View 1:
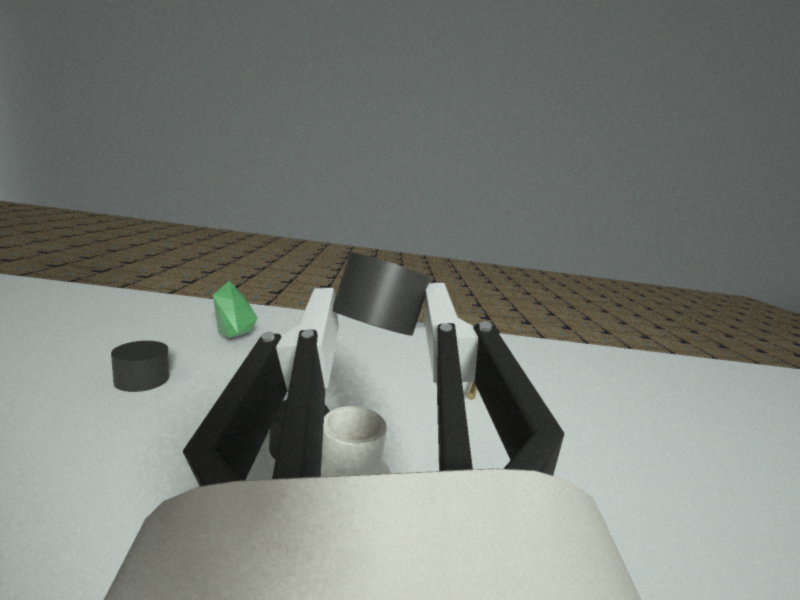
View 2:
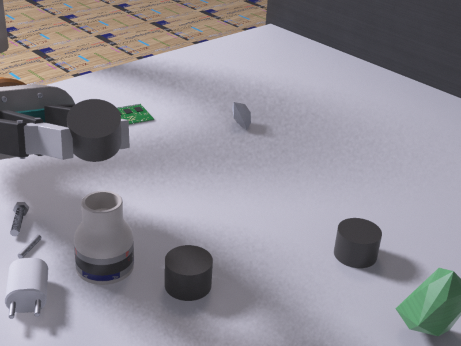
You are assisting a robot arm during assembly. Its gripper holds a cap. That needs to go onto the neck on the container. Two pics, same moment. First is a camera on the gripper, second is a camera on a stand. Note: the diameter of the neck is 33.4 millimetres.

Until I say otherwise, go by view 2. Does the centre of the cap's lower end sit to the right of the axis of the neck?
No
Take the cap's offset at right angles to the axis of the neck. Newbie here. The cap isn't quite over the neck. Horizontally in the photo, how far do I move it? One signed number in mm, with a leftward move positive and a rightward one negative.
-2.9 mm
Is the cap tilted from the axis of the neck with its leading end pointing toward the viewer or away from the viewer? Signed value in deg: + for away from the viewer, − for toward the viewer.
20
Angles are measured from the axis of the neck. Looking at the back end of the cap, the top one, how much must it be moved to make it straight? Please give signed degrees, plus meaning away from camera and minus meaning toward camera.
+20°
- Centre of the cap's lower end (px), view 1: [372, 322]
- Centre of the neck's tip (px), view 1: [354, 423]
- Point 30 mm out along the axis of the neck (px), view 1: [360, 370]
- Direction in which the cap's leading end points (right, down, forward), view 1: [-0.30, 0.95, -0.02]
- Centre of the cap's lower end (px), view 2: [95, 142]
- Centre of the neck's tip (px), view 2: [101, 201]
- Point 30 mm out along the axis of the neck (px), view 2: [100, 169]
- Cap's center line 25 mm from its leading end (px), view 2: [94, 120]
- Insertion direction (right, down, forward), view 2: [-0.06, 0.85, 0.52]
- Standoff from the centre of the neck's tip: 55.6 mm
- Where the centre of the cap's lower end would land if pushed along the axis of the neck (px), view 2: [98, 201]
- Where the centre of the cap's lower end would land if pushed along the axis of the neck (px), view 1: [360, 425]
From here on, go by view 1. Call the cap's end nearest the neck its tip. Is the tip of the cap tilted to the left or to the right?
The tip is tilted to the left.
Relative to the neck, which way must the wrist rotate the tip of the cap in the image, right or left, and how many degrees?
Right, 11 degrees
